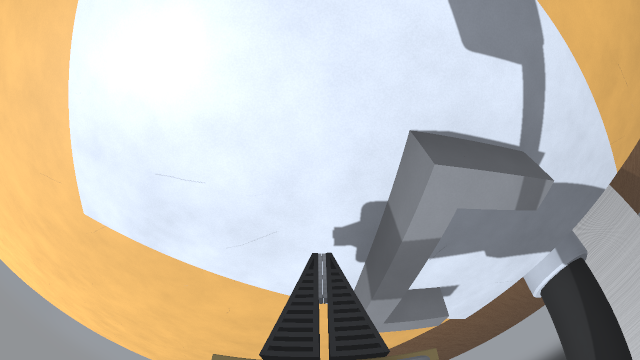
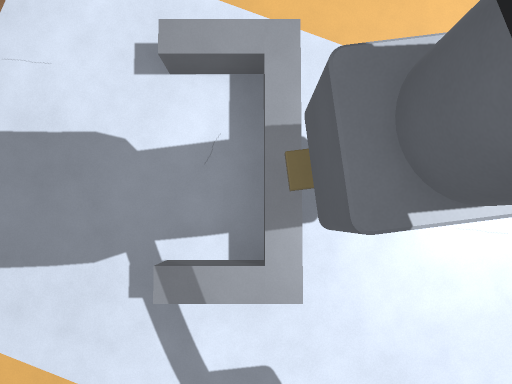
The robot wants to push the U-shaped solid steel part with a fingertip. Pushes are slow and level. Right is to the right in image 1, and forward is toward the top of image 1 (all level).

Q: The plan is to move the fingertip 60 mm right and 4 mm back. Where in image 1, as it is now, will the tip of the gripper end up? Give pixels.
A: (423, 255)

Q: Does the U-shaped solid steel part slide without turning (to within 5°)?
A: No

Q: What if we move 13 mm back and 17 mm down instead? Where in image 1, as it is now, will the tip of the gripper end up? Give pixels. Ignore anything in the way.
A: (321, 248)

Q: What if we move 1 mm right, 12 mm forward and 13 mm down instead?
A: (323, 224)

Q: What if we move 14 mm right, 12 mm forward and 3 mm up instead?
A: (350, 246)
